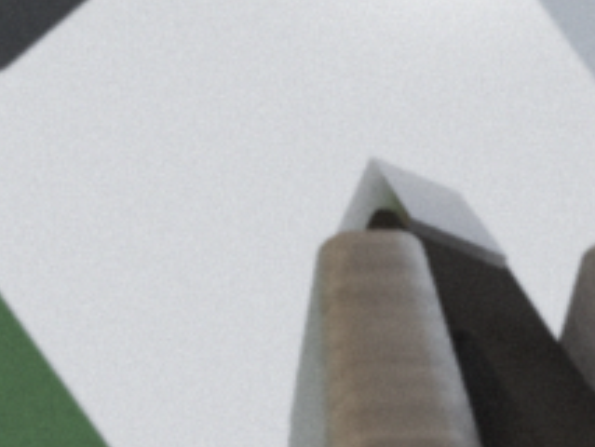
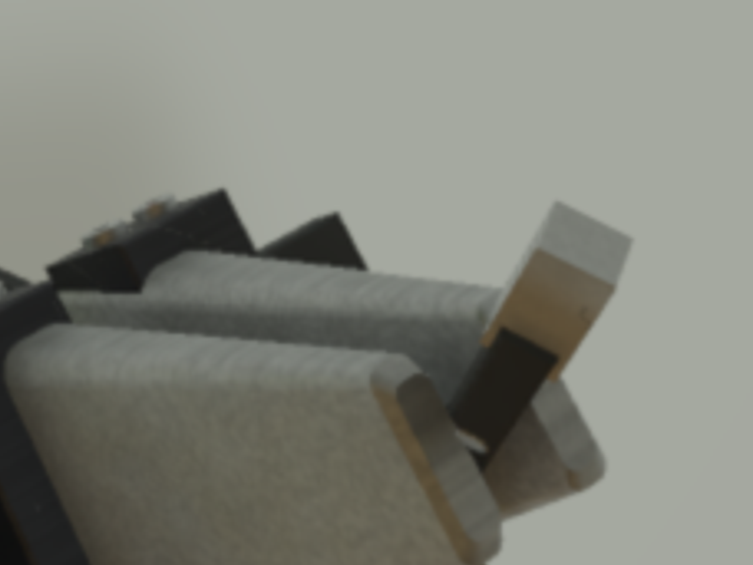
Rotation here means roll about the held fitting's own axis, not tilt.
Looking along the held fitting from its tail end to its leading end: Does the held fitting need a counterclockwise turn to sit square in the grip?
yes
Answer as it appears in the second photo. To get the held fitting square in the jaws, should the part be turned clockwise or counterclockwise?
clockwise
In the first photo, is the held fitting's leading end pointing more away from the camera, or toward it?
away
